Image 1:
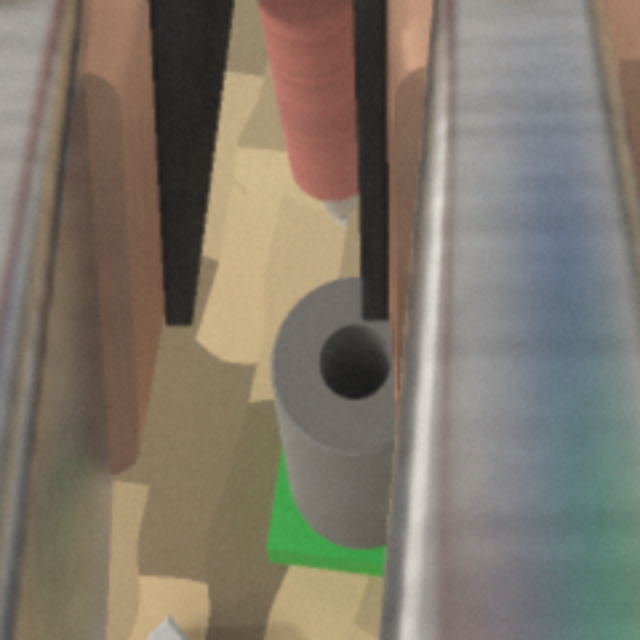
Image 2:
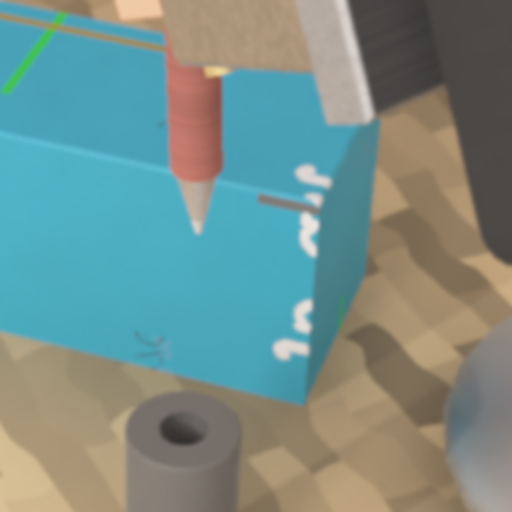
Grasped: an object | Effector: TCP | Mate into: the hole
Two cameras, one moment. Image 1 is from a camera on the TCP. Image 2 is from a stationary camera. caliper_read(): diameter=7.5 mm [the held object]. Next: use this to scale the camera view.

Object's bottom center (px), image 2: (198, 232)
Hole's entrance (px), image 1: (355, 361)
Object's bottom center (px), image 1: (343, 222)
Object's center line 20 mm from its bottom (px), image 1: (325, 109)
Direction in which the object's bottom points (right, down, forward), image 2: [0.04, 0.67, 0.74]
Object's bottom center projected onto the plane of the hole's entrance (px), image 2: (194, 438)
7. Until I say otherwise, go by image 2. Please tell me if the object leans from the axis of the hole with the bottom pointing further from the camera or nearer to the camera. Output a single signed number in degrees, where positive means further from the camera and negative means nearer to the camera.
1
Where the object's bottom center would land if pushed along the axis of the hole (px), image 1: (355, 388)
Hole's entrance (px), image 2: (183, 428)
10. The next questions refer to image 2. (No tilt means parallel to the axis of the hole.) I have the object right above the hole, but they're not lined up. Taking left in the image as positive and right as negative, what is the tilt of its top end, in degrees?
2°
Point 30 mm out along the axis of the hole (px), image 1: (346, 244)
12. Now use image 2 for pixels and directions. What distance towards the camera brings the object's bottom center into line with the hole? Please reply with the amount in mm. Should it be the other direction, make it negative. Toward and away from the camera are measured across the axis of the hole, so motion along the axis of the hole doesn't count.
-2.2
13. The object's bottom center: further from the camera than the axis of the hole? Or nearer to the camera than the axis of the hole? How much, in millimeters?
2.2 mm nearer
